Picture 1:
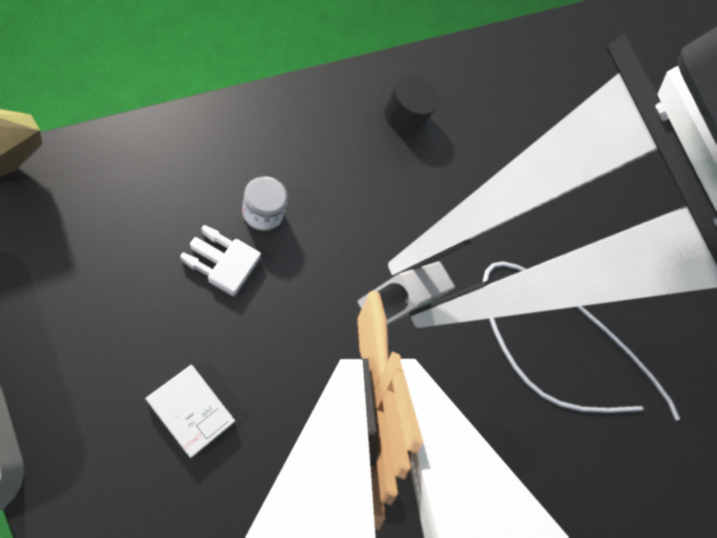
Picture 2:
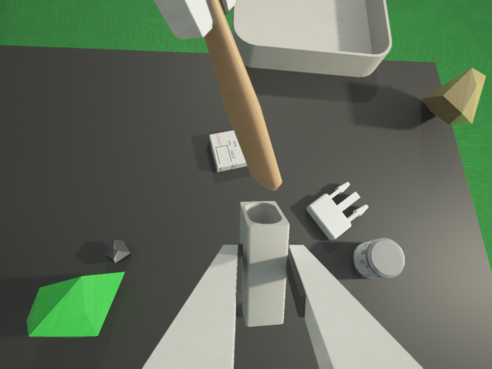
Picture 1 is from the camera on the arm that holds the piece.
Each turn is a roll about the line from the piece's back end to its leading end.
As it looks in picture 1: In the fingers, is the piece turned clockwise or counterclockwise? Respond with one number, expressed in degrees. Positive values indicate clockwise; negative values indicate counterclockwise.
23
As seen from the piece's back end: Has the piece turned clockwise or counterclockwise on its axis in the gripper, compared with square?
clockwise
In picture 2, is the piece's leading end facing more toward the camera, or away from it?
away
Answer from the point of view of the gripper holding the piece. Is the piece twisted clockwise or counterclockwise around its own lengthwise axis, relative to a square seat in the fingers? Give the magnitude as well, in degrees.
clockwise, 23 degrees
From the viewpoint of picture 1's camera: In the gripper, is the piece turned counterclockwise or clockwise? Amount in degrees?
clockwise, 23 degrees
